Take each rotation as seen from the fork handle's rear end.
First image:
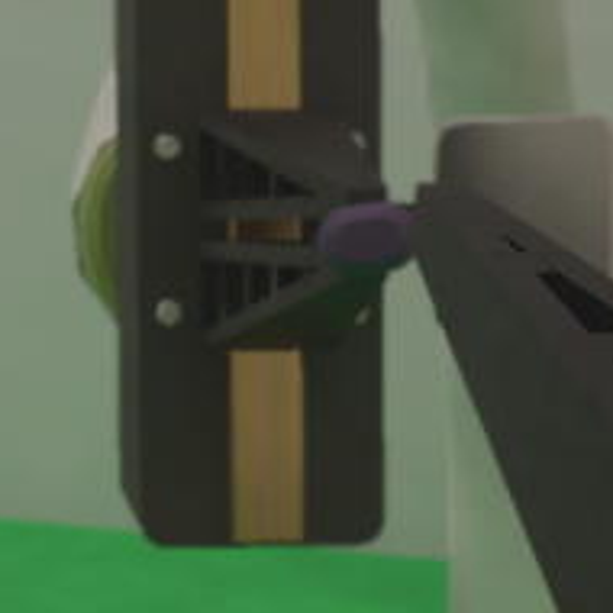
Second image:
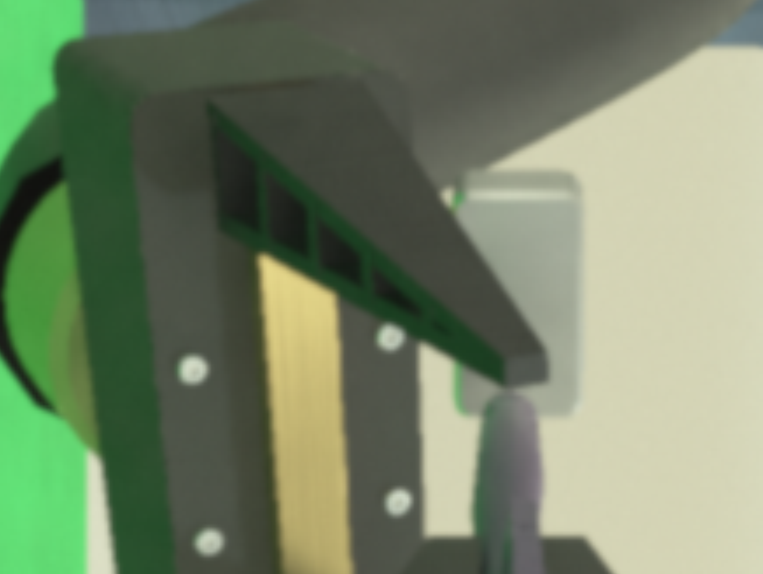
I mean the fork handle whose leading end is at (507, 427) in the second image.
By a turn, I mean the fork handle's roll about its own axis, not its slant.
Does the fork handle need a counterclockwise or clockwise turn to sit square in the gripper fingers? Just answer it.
Counterclockwise
